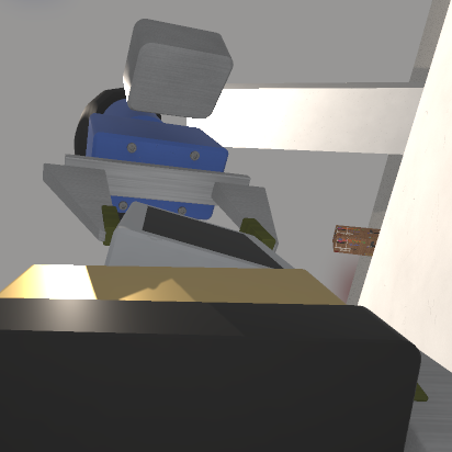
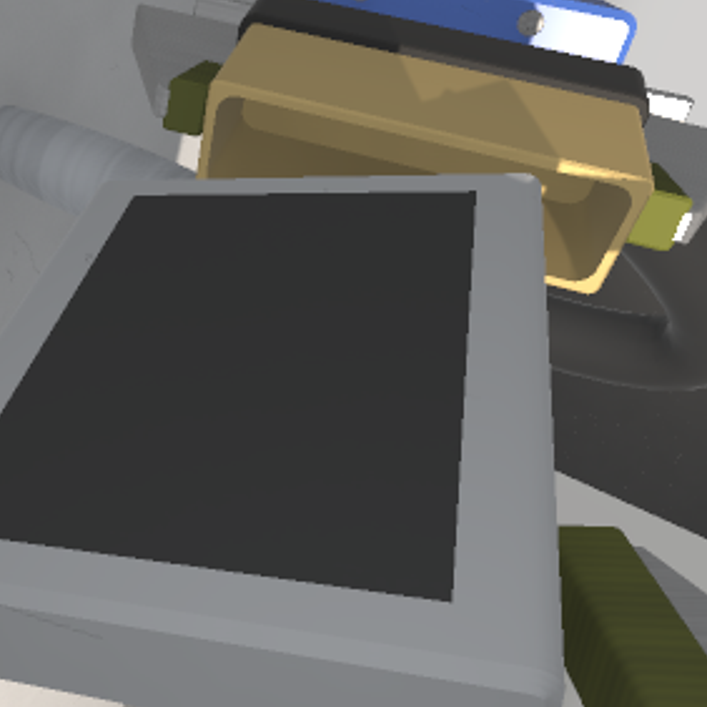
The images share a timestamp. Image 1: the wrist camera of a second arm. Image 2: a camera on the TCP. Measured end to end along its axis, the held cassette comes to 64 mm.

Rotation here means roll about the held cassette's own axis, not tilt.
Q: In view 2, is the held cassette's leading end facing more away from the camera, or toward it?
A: Away
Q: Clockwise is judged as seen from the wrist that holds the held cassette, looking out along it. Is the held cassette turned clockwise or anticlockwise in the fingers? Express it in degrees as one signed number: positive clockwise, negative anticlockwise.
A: -9.4
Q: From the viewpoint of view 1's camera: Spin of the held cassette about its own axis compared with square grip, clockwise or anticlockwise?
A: Clockwise
